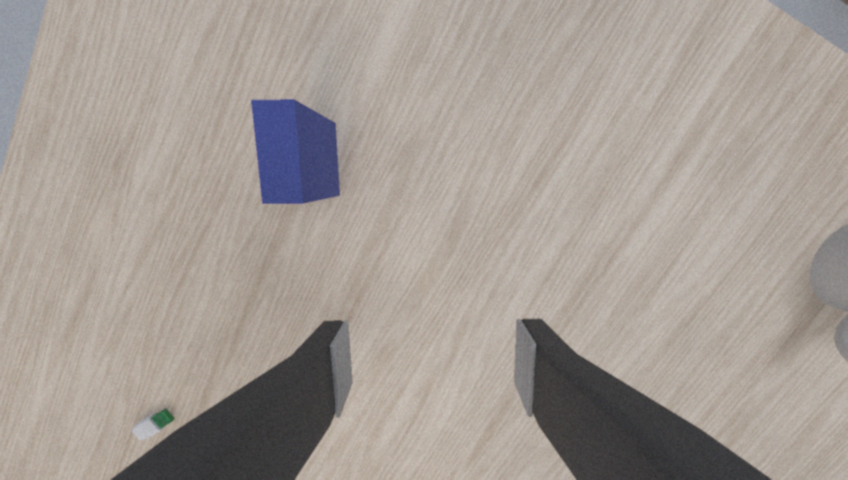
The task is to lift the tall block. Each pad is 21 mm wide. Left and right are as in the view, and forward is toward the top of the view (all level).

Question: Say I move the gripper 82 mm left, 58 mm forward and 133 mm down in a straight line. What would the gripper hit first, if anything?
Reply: The tall block
